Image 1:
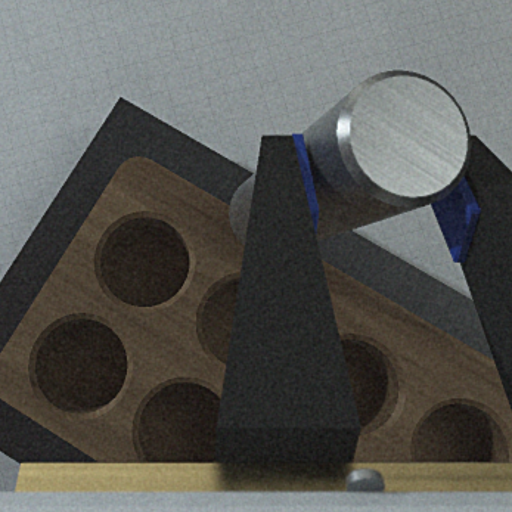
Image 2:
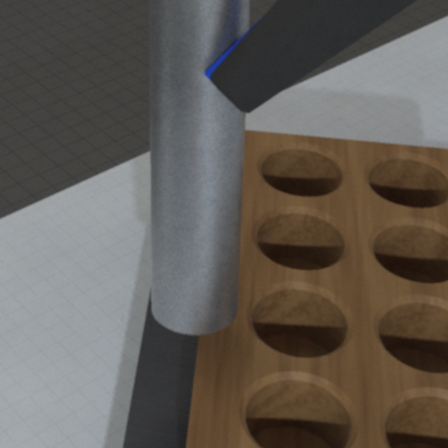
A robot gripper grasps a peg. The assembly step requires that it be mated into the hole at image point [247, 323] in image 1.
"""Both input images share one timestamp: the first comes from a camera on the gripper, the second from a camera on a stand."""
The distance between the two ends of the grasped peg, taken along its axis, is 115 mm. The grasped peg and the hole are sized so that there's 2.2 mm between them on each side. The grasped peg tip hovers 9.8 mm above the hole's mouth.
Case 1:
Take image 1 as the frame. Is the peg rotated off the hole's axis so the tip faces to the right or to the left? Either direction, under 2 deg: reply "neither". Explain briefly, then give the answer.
Tip at (267, 215)
50 mm back along its center line: (310, 191)
If it were straight, that would be at (284, 186)
The difference has a component of 26.0 px to the right
At about 3.53 px/mm, that's 26.0 / 3.53 = 7.4 mm
Its tail end leans asin(7.4 / 50) = 9° that way, so its tip points to the left
Answer: Left
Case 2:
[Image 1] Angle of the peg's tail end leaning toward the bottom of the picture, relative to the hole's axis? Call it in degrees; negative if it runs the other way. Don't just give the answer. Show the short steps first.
Tip at (267, 215)
50 mm back along its center line: (310, 191)
If it were straight, that would be at (284, 186)
The difference has a component of 4.2 px toward the bottom of the picture
At about 3.46 px/mm, that's 4.2 / 3.46 = 1.2 mm
Its tail end leans asin(1.2 / 50) = 1° that way, so its tip points toward the top of the picture
Answer: 1
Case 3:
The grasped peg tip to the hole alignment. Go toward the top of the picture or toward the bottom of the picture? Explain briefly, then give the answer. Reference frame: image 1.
Tip at (267, 215), hole at (247, 323)
Gap along the axis ≈ 9.8 mm
Pushed straight in, it lands at (264, 219)
Its miss has a component of 103.4 px toward the top of the picture
Scale that way ≈ 2.8 px/mm
Offset = 103.4 / 2.8 = 36.9 mm
Answer: Down
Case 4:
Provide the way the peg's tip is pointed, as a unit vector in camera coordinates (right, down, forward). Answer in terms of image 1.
[-0.15, 0.18, 0.97]
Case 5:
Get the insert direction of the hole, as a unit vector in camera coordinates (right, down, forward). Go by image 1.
[0.00, 0.21, 0.98]
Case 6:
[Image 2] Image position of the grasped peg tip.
(194, 312)
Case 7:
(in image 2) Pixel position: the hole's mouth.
(300, 318)
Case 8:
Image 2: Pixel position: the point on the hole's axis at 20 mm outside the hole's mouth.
(307, 274)
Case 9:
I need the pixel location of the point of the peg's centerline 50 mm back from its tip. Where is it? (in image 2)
(196, 179)
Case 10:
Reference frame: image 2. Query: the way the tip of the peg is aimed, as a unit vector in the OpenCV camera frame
[0.02, 0.88, 0.47]
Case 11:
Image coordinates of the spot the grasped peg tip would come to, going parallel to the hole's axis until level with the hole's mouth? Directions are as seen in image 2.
(192, 333)
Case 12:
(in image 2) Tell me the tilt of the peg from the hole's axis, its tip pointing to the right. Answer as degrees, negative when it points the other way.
3
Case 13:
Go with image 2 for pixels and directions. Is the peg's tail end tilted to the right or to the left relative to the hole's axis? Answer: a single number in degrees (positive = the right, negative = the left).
-3
